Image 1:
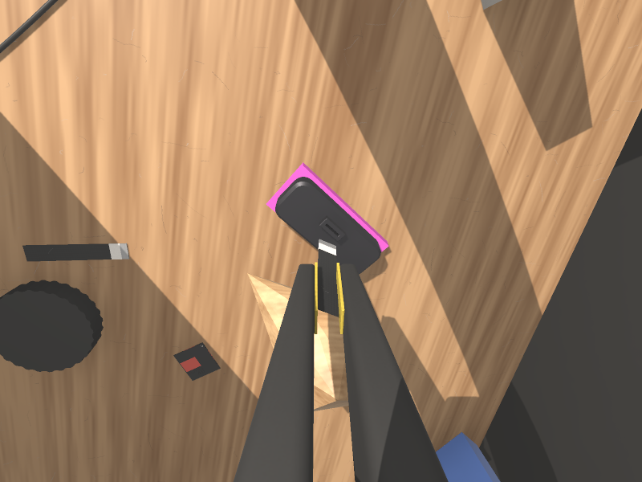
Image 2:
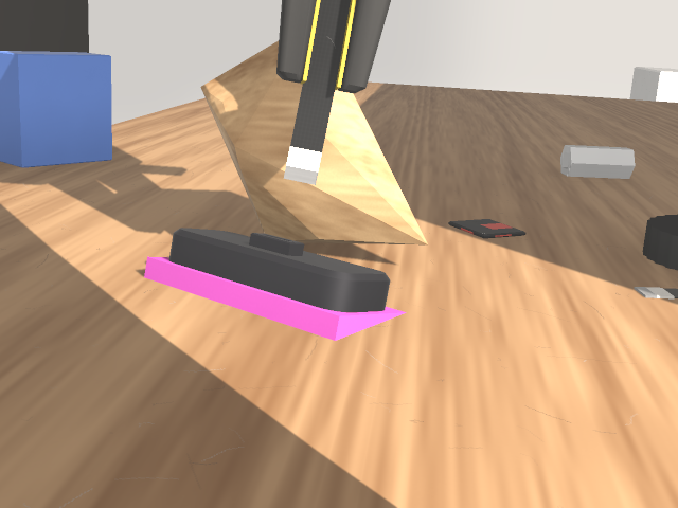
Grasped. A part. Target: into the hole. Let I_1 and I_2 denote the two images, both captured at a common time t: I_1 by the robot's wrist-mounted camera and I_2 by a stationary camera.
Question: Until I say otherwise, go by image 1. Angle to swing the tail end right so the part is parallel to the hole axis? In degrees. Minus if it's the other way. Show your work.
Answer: Tip at (327, 243)
50 mm back along its center line: (327, 301)
If it were straight, that would be at (330, 299)
The difference has a component of 3.6 px left
At about 2.35 px/mm, that's 3.6 / 2.35 = 1.5 mm
Its tail end leans asin(1.5 / 50) = 2° that way, so its tip points right
Answer: +2
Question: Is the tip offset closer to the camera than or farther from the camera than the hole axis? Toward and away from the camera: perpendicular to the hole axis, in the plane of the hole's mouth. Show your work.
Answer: Image 1: tip at (327, 243), hole at (332, 230)
Image 2: tip at (299, 181), hole at (277, 237)
Let g be the gap along the axis, d the offset away from image 1's camera, and s the offset to the right in image 1
s ≈ -3.5 mm
In image 1 it looks 6.8 mm out along the axis: 0.45 g + 0.89 d + 0.02 s = 6.8
In image 2 it looks 18.0 mm out along the axis: 1.0 g + 0.09 d - 0.01 s = 18.0
Solving: g = 18.1 mm, d = -1.4 mm
Answer: closer
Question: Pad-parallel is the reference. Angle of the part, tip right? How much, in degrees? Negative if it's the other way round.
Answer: +2
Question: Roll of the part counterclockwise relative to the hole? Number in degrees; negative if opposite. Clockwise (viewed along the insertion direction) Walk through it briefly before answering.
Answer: Across its tip, its midline runs from (319, 239) to (335, 246)
Matched to the hole, that would run from (320, 237) to (333, 248)
So it's rolled about 19° counterclockwise
Answer: +19
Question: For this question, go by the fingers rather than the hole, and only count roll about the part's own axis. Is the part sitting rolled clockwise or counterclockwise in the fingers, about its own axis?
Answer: clockwise
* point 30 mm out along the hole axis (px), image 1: (334, 255)
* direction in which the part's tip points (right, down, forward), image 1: [0.02, -0.49, 0.87]
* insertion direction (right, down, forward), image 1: [-0.01, -0.48, 0.88]
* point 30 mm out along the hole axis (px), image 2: (294, 141)
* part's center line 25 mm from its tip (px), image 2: (315, 100)
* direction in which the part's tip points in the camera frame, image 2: [-0.20, 0.98, 0.08]
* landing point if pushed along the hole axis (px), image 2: (289, 240)
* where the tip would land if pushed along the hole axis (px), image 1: (326, 228)
